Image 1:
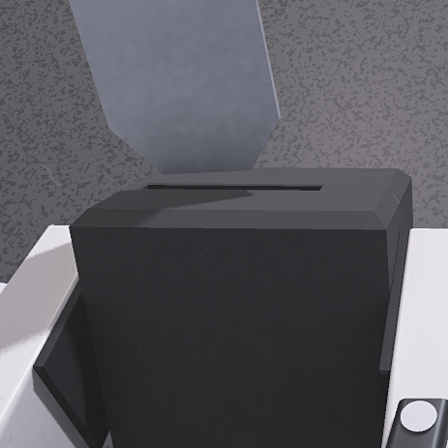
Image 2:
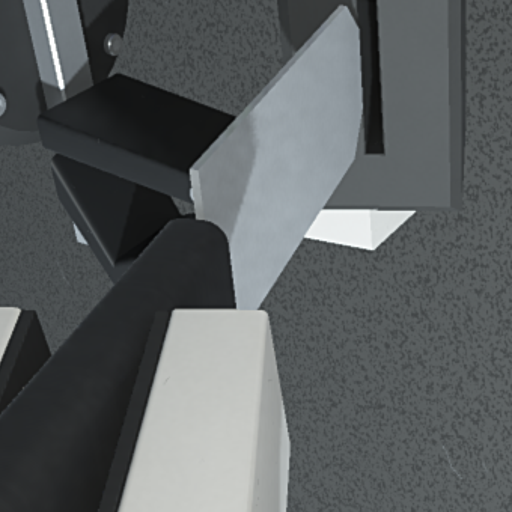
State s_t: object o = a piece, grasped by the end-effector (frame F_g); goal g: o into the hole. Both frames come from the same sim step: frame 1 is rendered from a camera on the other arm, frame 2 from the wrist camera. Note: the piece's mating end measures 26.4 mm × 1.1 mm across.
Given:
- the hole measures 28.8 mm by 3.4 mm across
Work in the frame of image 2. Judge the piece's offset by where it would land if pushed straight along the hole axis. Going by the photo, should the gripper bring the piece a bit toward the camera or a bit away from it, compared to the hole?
A bit away from the camera, 2.5 mm.
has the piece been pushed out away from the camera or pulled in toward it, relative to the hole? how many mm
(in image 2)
pulled in toward the camera, 2.5 mm
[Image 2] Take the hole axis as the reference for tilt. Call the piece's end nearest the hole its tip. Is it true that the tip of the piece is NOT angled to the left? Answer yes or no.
yes
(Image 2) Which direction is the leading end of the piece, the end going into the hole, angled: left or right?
right
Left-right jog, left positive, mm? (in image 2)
-2.3 mm
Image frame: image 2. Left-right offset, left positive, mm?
2.3 mm
